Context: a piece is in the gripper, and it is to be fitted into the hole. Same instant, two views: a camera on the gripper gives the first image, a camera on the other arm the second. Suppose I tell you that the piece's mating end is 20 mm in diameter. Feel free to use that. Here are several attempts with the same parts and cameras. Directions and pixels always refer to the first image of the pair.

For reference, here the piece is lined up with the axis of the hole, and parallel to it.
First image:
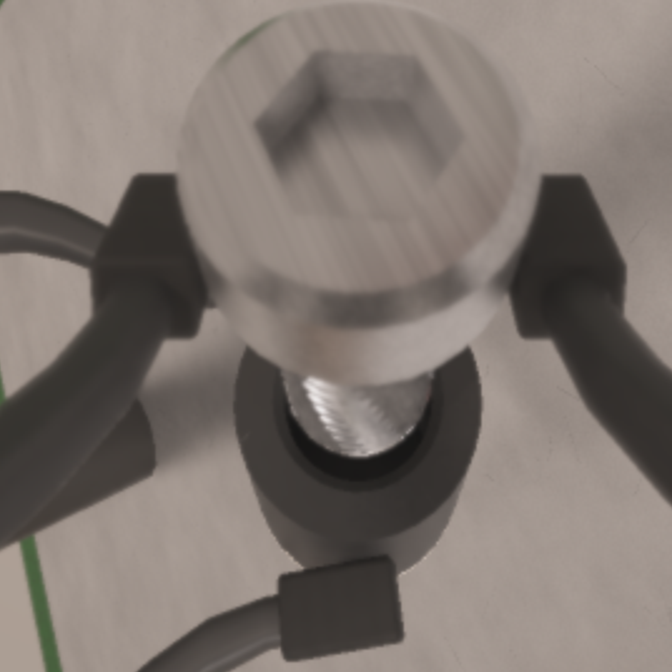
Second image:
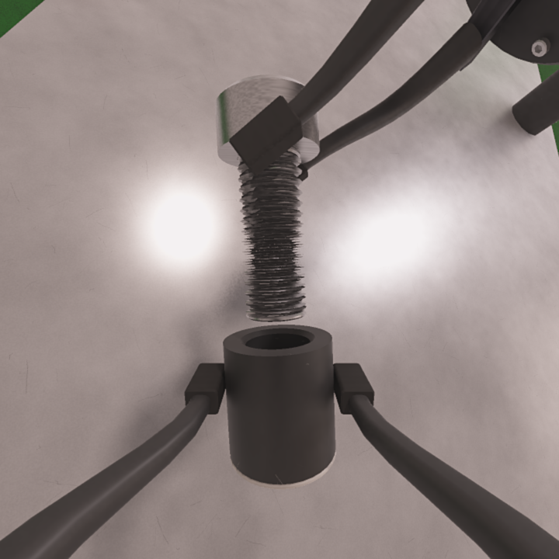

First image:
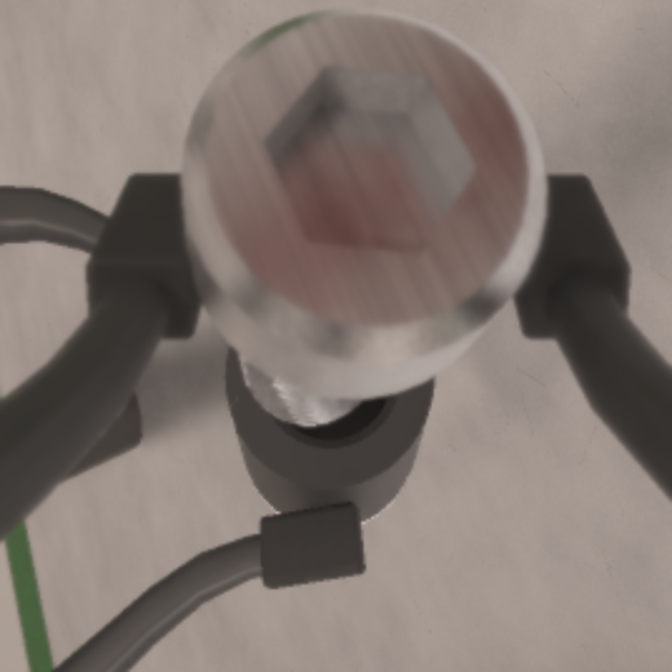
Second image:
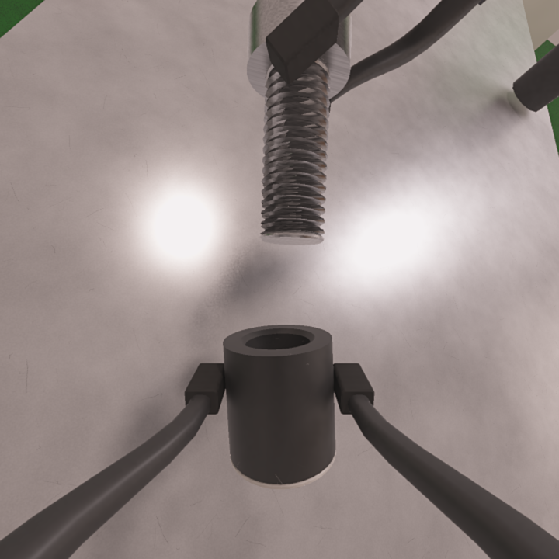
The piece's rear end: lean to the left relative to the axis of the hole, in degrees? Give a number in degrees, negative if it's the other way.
-5.4
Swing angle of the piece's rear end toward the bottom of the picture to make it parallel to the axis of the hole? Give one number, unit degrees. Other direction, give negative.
-4.0

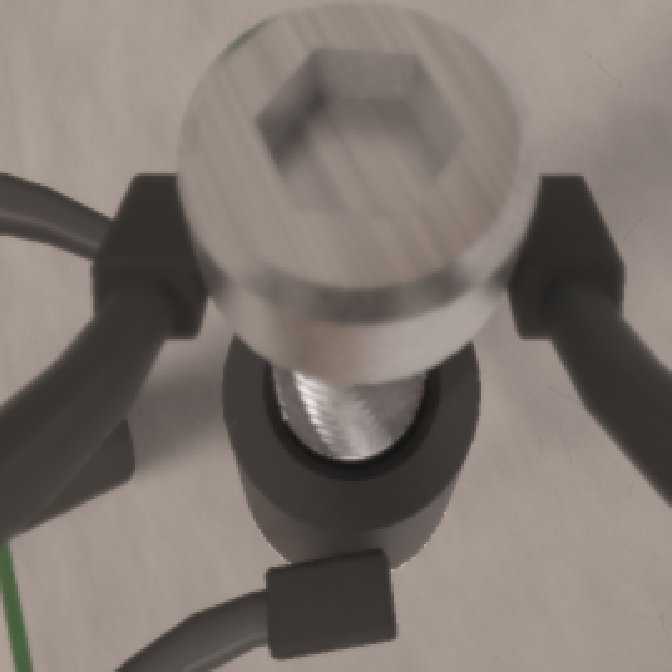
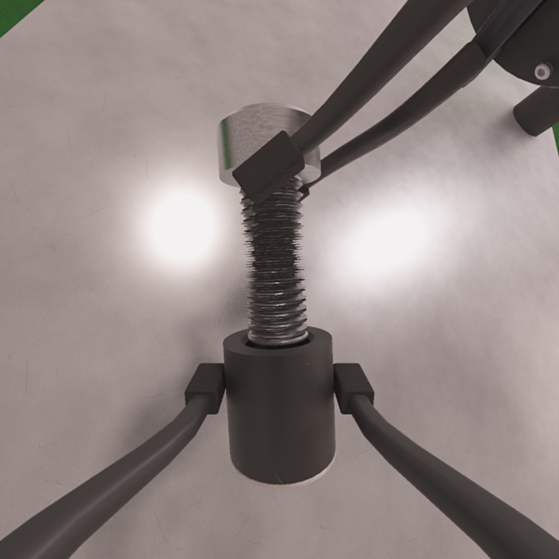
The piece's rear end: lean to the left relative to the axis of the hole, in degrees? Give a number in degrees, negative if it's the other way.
0.0
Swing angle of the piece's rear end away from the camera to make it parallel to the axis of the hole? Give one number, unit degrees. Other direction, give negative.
-0.1
